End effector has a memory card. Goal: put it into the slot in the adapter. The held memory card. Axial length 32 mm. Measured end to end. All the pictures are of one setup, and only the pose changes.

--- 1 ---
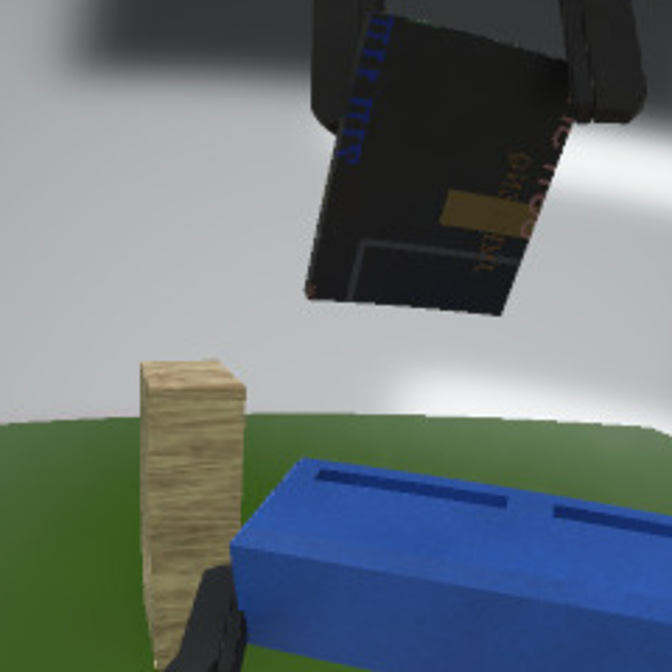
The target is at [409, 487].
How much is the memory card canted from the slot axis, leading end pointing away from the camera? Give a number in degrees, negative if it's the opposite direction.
+11
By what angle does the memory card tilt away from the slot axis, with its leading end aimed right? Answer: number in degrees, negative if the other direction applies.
-13
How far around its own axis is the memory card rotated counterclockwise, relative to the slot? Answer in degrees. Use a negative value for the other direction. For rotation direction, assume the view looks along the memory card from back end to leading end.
+34

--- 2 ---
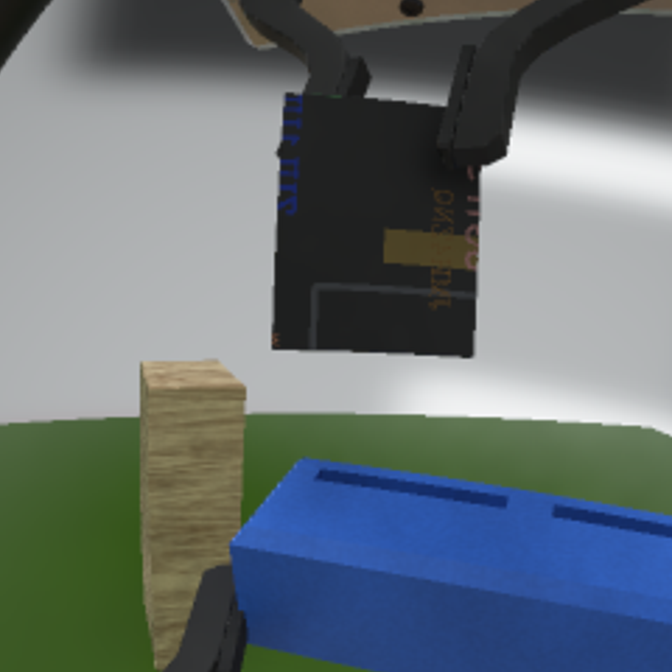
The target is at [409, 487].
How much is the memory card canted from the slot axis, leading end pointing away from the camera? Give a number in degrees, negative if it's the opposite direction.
-21
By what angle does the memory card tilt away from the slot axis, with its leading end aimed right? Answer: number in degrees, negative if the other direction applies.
-2
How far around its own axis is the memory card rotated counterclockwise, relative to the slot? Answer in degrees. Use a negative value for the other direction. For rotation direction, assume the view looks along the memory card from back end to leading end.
+26

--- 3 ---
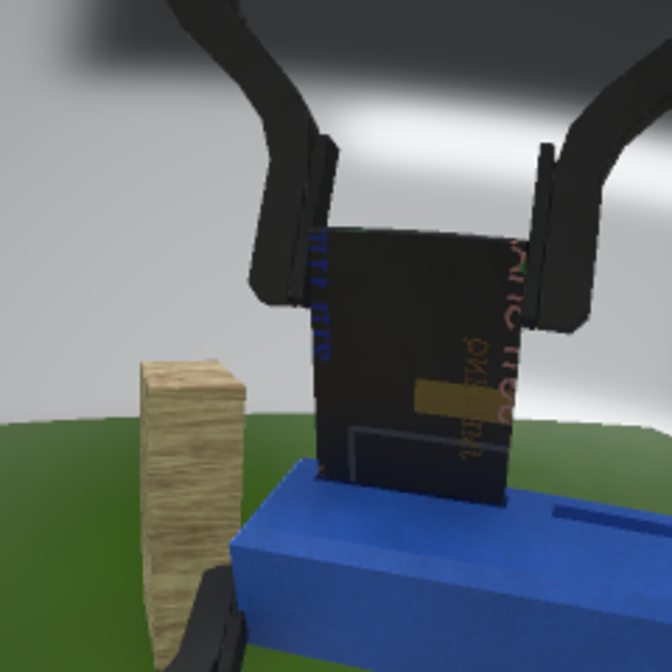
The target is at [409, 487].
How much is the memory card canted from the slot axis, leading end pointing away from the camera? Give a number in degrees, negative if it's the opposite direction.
0
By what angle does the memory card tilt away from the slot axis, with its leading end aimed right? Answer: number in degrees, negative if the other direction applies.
0
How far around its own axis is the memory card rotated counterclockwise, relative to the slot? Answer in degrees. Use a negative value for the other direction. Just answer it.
0

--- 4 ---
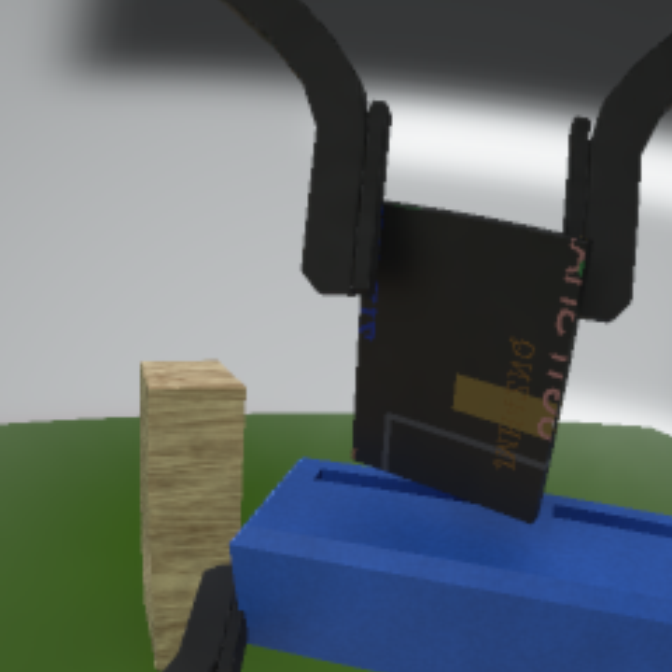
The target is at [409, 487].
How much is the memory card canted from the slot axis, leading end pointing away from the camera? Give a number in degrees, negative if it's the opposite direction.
+1
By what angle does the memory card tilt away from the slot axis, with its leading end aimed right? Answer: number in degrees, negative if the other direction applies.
-4
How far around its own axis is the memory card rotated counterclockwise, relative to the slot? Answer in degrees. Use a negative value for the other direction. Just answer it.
-14

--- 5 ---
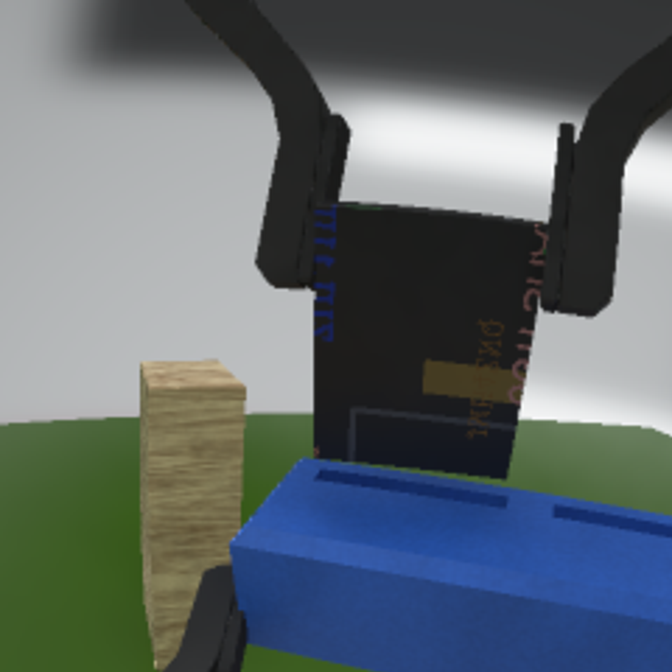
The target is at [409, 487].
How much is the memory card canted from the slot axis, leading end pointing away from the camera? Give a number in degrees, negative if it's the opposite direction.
+6
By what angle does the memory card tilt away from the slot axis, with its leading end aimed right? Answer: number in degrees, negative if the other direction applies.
-3
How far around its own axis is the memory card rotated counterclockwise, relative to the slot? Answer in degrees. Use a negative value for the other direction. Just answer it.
+10

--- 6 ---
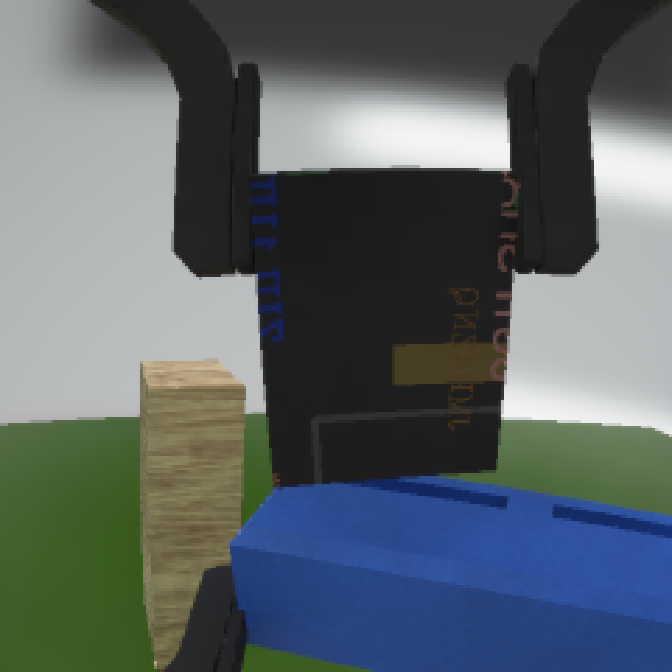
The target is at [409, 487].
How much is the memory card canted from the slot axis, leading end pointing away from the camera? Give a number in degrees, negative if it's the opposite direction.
+1
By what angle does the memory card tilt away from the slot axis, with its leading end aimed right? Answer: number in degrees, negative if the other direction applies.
0
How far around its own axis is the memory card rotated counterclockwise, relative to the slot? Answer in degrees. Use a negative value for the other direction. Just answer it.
+25

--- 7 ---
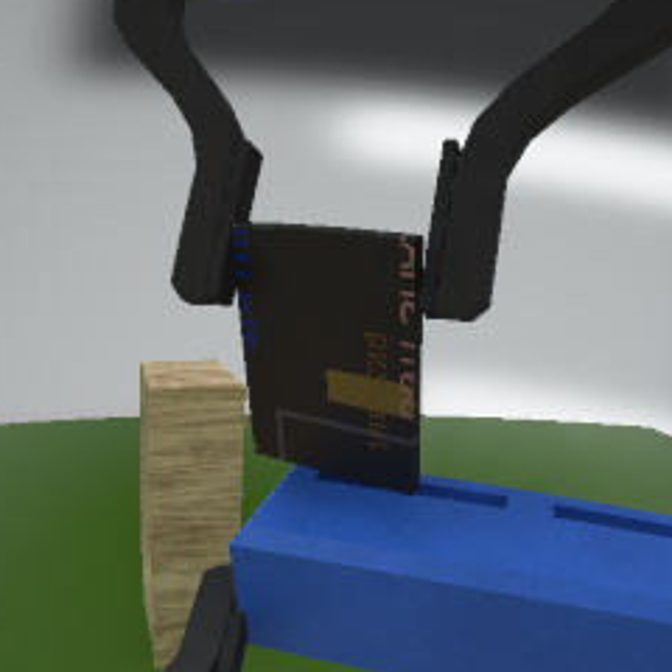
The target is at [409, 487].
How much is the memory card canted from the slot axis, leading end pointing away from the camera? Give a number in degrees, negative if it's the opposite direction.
+3
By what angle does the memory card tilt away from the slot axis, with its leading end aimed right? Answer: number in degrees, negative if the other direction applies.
+1
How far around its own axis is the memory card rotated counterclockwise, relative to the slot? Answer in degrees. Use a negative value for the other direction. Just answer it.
-12

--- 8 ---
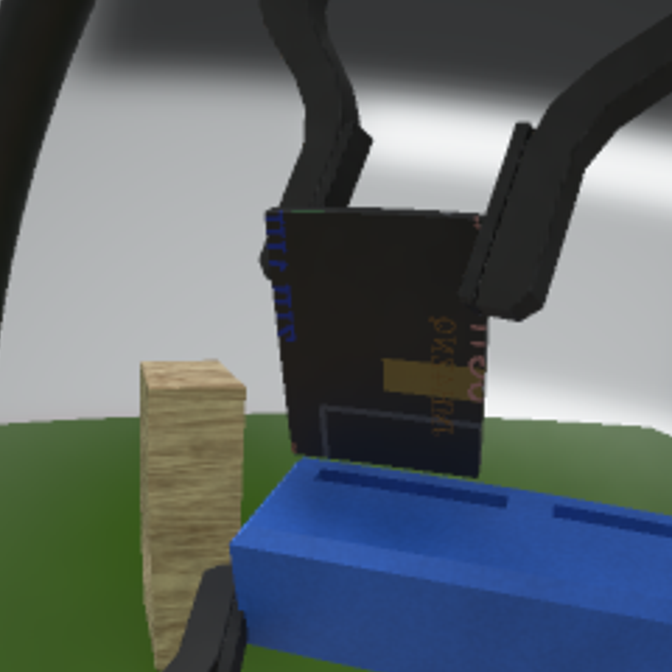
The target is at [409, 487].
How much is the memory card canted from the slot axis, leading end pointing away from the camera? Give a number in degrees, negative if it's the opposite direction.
+7
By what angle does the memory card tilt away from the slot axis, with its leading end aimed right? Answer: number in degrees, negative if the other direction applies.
+2
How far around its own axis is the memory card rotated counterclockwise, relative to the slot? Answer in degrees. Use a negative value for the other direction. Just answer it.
+1
